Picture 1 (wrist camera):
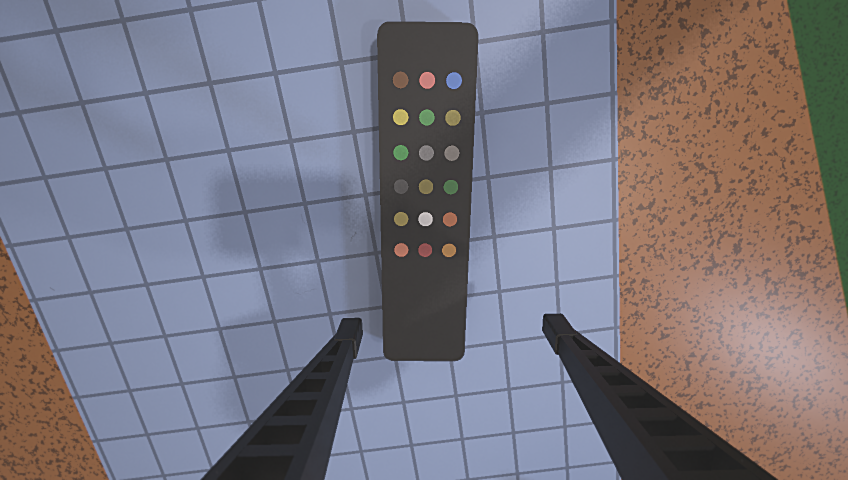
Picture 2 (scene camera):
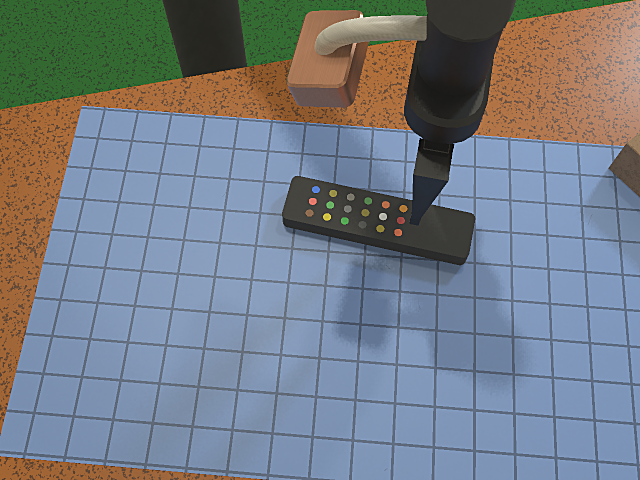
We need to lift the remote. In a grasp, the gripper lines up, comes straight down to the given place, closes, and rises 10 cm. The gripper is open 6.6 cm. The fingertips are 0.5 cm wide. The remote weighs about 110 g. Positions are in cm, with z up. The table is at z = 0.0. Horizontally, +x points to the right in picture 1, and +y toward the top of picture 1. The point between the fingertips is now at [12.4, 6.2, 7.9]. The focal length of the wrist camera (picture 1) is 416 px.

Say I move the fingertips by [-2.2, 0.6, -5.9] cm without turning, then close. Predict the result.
The fingers miss it, and close on air.

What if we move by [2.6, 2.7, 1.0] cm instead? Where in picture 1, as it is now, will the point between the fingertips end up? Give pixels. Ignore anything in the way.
[535, 265]

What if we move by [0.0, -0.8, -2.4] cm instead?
[448, 314]

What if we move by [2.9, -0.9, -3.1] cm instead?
[513, 310]

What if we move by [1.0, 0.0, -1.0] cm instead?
[477, 312]
